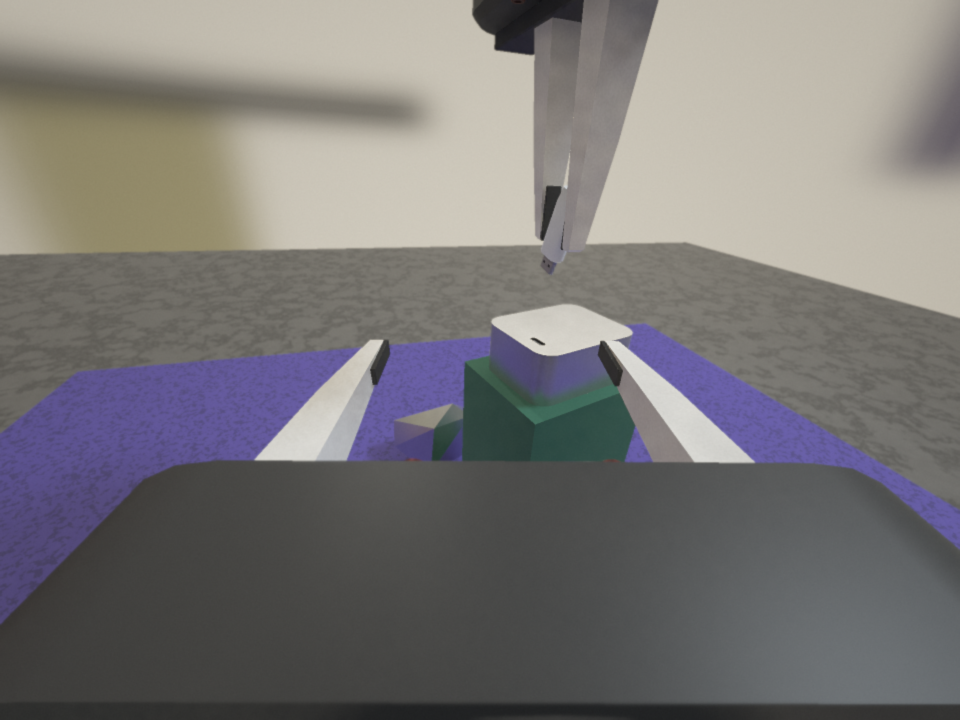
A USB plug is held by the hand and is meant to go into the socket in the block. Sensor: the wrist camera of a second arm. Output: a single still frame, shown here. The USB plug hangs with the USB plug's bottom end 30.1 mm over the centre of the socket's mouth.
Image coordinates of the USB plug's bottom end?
(546, 270)
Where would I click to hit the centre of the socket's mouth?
(537, 341)
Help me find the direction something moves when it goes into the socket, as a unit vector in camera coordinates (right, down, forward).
[-0.04, 0.88, 0.48]
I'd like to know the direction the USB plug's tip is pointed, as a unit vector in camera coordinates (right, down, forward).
[-0.20, 0.71, 0.68]
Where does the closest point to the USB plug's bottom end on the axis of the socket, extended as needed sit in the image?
(546, 276)
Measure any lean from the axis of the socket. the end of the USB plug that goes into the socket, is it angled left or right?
left
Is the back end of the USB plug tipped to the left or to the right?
right
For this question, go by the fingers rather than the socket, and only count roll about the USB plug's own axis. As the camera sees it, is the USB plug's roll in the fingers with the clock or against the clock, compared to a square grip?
against the clock
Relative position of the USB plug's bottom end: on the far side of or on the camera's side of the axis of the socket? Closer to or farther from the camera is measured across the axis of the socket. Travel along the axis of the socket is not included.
Far side
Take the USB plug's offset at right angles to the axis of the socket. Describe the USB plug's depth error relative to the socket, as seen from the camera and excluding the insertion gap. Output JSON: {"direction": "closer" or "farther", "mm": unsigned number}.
{"direction": "farther", "mm": 10}
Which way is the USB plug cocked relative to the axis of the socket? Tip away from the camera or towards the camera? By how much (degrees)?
Away, 13°
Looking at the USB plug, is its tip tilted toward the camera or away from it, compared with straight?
away
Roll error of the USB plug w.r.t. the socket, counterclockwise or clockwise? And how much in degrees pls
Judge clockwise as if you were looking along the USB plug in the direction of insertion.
Clockwise, 1°
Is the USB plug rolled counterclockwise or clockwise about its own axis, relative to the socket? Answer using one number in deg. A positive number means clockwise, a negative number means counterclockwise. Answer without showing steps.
1
